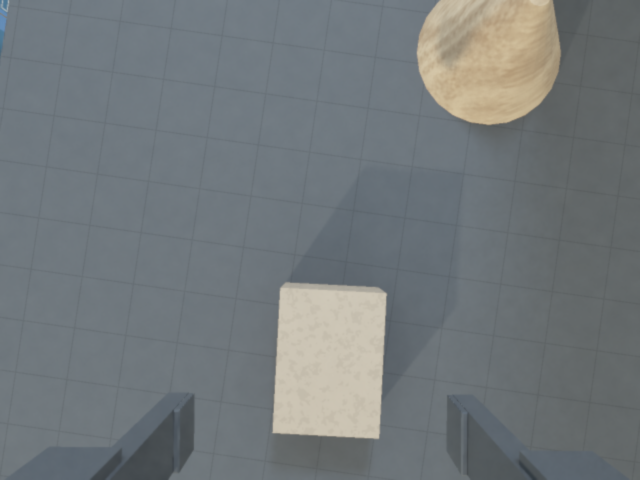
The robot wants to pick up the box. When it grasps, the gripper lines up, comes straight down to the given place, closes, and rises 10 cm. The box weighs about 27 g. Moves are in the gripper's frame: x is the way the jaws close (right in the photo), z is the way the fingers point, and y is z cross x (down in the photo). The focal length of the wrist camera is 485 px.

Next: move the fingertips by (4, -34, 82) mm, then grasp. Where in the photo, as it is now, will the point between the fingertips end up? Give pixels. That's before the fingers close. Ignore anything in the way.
(328, 296)

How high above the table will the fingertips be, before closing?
10 mm

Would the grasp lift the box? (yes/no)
yes

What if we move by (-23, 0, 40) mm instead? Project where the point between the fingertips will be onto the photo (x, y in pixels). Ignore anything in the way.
(267, 387)

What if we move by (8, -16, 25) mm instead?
(342, 357)

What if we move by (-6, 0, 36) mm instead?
(306, 390)
